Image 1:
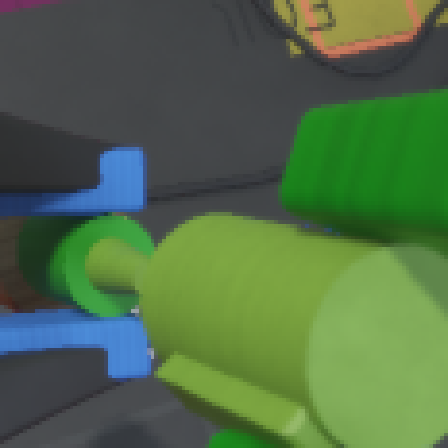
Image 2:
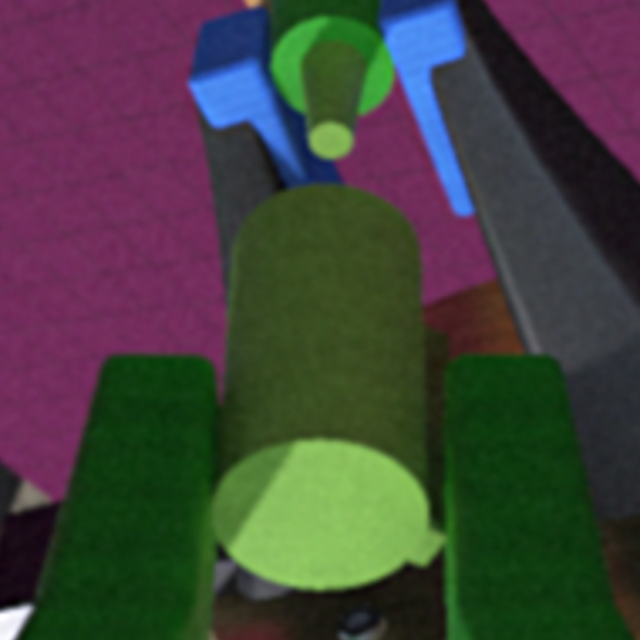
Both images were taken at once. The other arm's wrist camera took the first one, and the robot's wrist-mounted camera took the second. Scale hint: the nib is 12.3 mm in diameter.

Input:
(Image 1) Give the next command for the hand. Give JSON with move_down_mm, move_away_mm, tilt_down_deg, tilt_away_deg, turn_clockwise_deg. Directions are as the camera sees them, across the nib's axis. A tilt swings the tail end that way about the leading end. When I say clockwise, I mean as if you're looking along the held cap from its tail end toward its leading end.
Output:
{"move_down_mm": 0.0, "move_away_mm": 0.1, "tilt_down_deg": 0, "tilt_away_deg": 0, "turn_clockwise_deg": 0}
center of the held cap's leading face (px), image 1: [215, 299]
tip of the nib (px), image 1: [149, 278]
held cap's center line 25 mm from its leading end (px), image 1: [371, 345]
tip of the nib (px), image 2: [331, 140]
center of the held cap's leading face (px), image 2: [327, 256]
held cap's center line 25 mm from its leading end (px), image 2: [321, 480]
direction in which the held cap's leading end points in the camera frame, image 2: [0.00, -0.69, 0.73]
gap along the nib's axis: 15 mm
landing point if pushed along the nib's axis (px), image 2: [330, 141]
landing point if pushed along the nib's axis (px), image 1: [148, 277]
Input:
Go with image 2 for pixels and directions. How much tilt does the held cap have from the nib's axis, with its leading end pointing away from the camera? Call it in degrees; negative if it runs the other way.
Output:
0
